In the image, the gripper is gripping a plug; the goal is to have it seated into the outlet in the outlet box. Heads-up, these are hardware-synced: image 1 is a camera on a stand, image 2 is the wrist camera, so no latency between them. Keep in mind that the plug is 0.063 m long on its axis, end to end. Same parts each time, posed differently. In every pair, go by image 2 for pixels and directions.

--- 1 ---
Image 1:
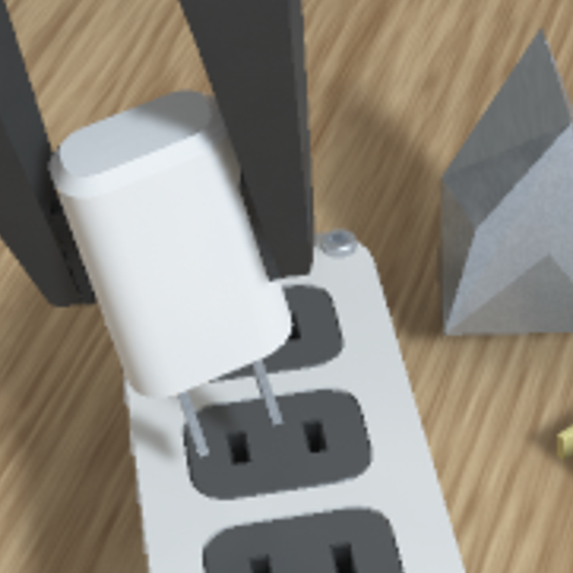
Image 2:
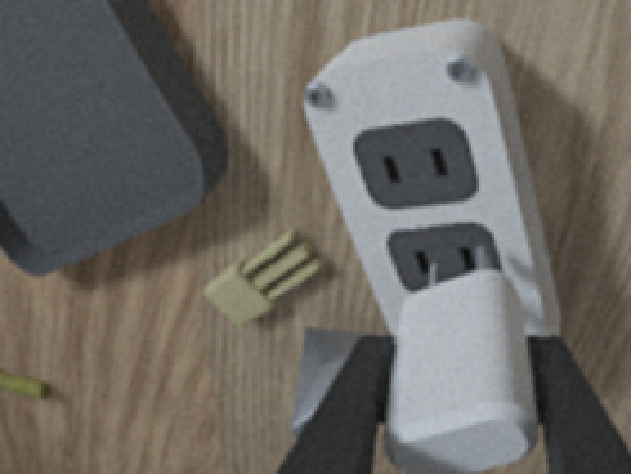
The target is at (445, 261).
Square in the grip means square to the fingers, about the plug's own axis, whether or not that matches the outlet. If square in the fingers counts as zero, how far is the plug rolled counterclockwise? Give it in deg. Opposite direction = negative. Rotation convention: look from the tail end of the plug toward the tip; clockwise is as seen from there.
+23
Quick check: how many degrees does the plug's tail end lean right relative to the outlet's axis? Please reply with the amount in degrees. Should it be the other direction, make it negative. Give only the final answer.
+8
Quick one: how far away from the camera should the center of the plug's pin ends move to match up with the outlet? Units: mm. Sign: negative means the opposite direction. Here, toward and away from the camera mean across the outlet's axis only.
+6.1

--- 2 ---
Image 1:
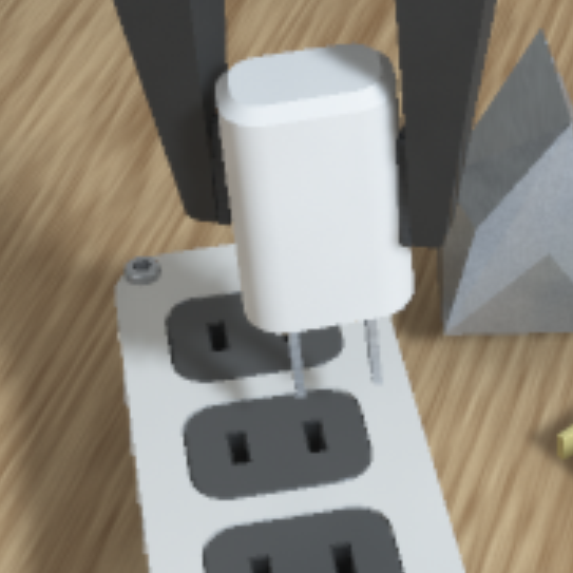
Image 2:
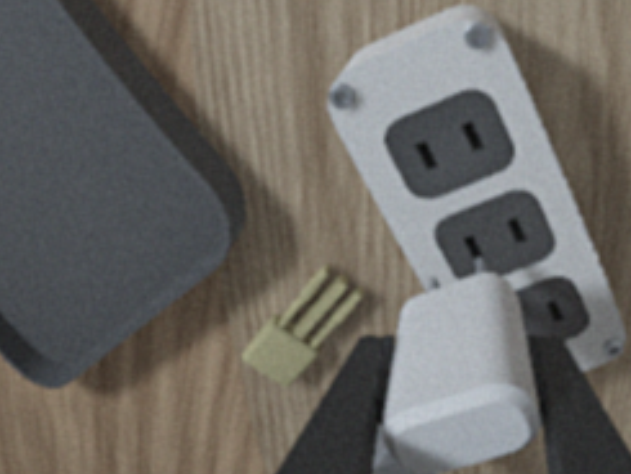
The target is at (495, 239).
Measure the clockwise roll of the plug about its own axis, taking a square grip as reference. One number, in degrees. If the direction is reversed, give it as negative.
-22
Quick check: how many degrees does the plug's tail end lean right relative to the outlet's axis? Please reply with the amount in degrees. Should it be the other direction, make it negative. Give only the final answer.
+1
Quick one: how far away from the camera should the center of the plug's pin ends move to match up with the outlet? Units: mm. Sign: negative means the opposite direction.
-4.5

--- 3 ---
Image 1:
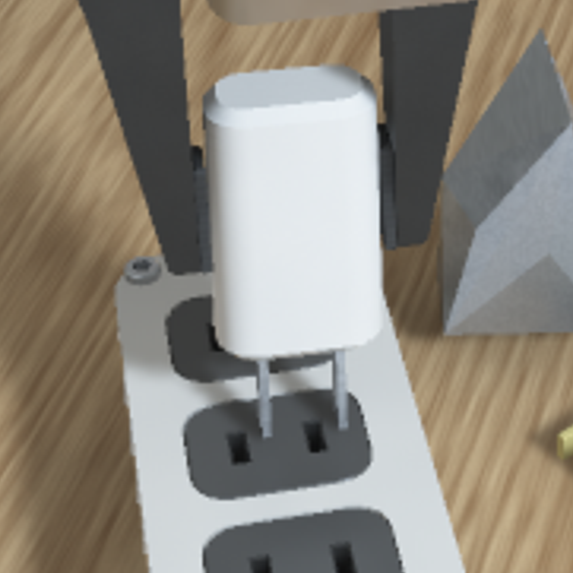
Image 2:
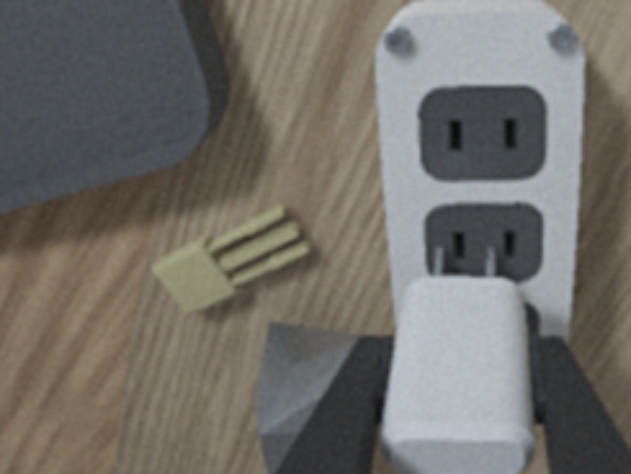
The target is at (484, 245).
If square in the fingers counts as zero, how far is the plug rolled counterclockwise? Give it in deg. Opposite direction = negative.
0
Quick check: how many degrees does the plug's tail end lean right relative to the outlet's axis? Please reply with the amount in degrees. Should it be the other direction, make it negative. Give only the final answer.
-1
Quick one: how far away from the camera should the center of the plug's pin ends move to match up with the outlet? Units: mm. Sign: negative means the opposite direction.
-2.9

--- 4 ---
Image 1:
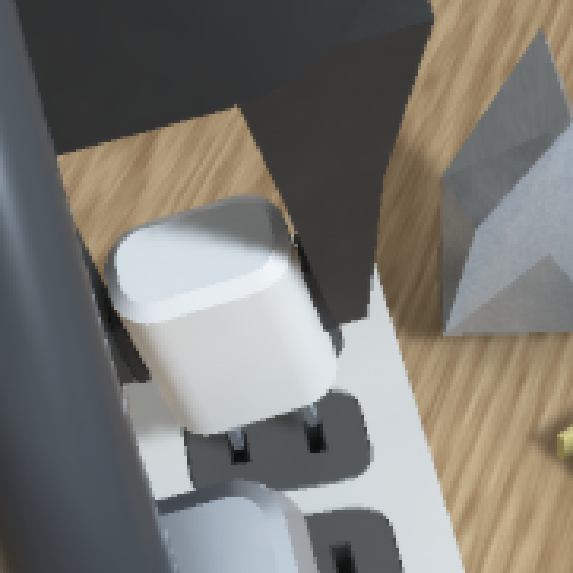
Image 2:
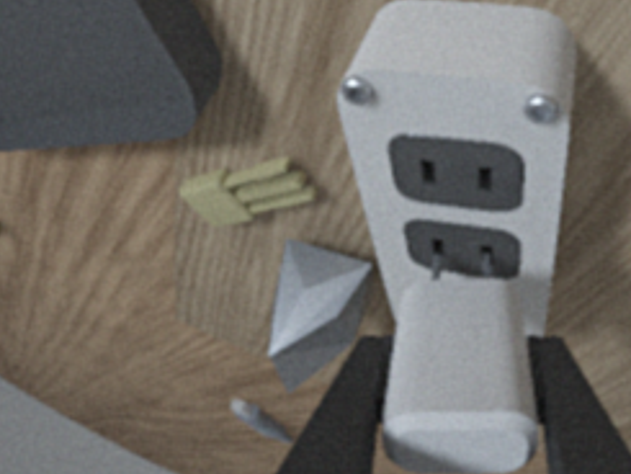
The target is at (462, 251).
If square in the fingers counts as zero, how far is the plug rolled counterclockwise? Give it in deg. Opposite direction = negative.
+2
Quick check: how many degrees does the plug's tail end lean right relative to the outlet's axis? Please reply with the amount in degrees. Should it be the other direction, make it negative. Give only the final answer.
+7
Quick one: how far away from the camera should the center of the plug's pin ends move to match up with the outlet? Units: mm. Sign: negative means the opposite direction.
-2.1
